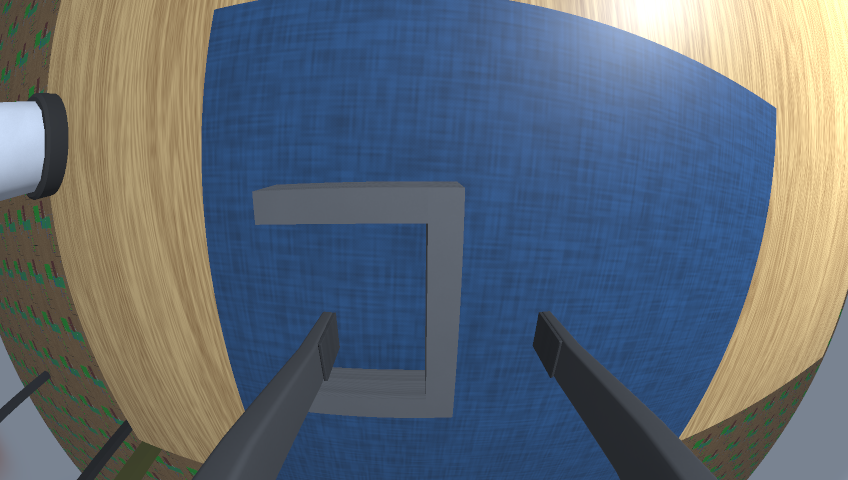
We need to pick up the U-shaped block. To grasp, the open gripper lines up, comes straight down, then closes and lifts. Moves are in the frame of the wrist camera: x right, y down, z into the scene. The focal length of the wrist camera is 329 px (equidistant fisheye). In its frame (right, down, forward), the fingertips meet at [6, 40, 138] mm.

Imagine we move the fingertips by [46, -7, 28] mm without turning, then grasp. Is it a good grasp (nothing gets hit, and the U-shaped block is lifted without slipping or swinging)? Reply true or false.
false

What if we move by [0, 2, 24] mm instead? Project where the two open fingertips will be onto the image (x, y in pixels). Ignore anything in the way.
[350, 321] and [520, 320]

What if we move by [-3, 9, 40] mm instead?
[350, 325] and [506, 325]

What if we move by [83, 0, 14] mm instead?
[517, 321] and [655, 310]

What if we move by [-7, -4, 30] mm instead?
[339, 307] and [506, 308]

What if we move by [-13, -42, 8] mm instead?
[313, 235] and [506, 237]

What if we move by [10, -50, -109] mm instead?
[175, 147] and [784, 183]
